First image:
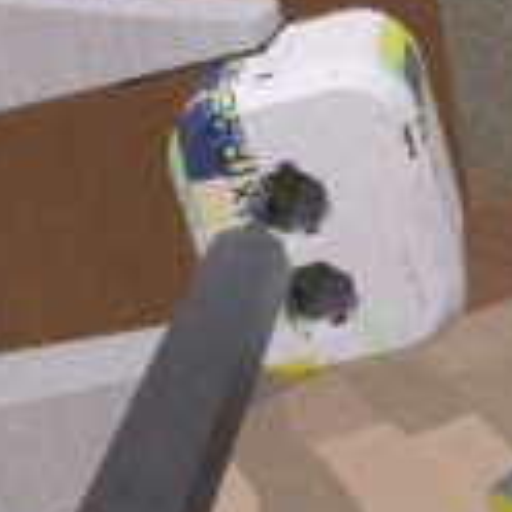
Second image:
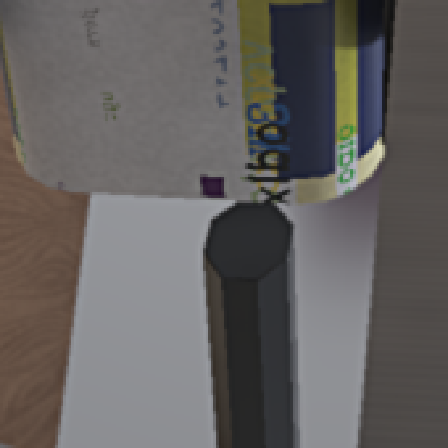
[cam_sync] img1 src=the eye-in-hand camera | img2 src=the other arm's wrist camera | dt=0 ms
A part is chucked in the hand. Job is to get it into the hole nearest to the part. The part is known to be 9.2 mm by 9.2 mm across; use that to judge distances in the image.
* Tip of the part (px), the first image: (247, 266)
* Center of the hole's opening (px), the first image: (289, 208)
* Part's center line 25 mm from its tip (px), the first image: (206, 364)
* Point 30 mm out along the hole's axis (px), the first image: (261, 306)
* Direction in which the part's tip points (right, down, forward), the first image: [0.06, -0.32, 0.94]
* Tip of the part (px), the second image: (248, 237)
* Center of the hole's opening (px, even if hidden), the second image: (250, 105)
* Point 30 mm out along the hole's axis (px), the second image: (261, 291)
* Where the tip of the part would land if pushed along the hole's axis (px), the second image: (242, 131)
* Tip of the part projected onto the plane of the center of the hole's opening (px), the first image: (262, 217)
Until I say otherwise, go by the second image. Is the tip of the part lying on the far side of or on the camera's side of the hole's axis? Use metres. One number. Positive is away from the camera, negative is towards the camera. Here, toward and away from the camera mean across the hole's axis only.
-0.003
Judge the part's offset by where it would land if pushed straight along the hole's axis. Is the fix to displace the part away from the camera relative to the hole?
Yes
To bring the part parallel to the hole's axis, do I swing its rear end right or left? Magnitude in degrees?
0°
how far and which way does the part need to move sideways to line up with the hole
1 mm right
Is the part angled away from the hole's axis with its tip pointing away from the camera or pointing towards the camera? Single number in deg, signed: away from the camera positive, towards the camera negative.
2
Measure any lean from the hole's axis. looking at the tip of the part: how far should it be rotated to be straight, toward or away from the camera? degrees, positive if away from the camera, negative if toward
-2°
